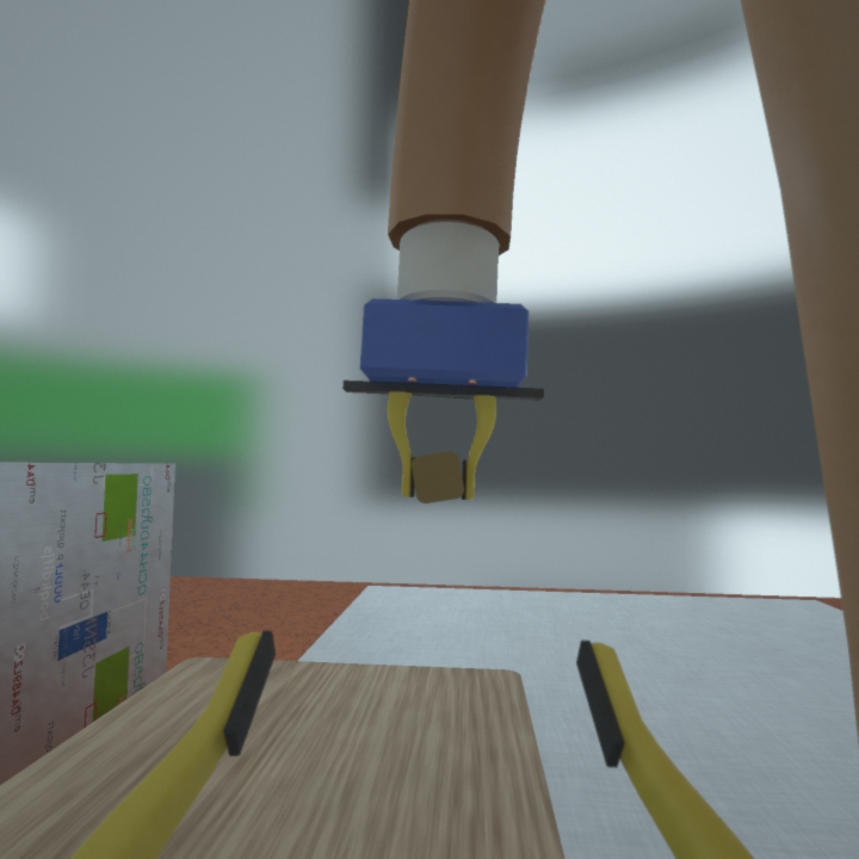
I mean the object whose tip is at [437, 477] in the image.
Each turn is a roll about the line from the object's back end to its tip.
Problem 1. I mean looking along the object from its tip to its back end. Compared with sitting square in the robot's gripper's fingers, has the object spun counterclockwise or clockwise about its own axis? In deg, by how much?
Counterclockwise, 12 degrees
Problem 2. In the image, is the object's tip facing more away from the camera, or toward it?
Toward
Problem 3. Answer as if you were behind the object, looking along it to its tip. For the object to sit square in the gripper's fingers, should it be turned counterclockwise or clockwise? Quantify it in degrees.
Counterclockwise, 12 degrees
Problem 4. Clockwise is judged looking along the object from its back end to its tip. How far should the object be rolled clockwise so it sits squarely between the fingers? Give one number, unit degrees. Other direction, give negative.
-12
